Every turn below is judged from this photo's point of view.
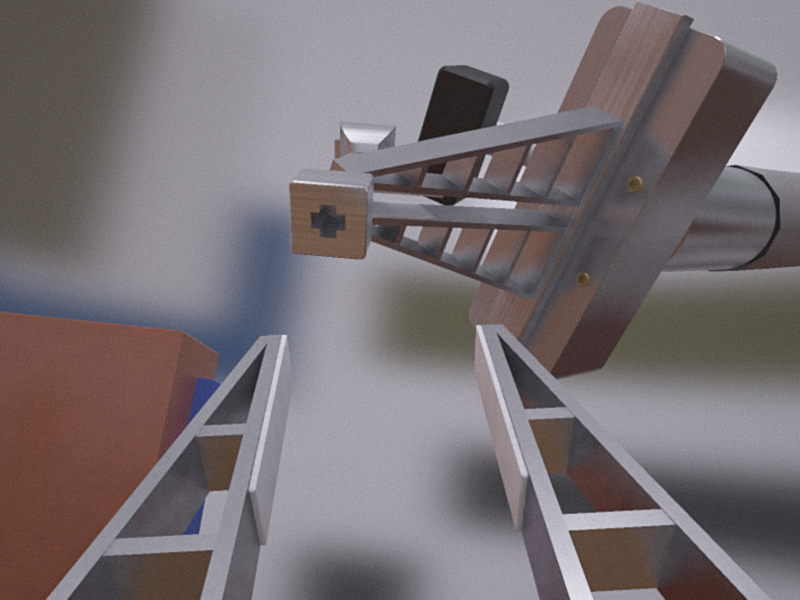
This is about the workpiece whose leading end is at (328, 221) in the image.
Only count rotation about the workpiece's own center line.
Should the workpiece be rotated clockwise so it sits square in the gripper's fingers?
Yes
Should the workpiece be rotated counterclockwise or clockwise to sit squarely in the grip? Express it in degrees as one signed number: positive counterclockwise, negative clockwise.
-15
